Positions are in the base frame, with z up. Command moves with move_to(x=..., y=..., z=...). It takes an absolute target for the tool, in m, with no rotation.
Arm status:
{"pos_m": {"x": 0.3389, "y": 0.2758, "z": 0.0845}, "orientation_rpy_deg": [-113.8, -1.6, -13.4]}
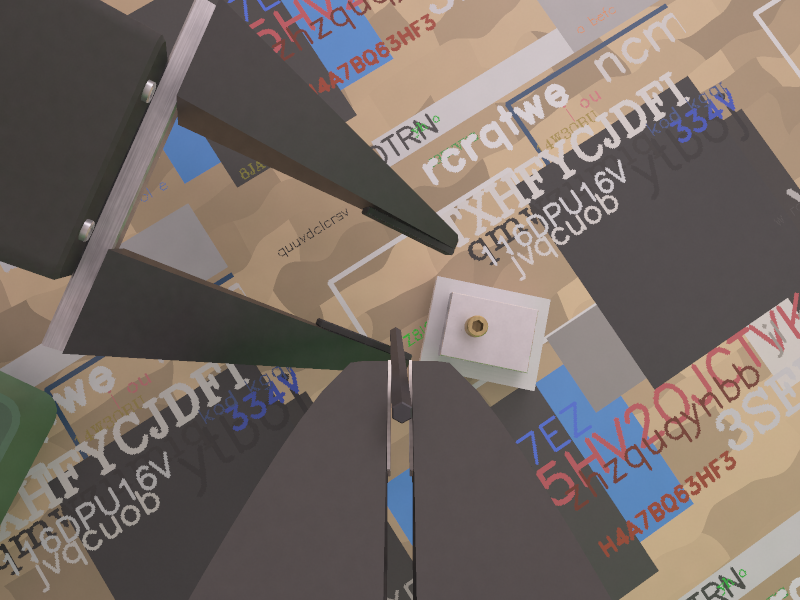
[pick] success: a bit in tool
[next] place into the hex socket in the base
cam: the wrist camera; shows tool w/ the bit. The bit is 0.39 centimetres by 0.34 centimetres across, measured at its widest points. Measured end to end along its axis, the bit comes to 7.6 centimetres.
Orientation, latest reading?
[-113.8, -1.6, -13.4]
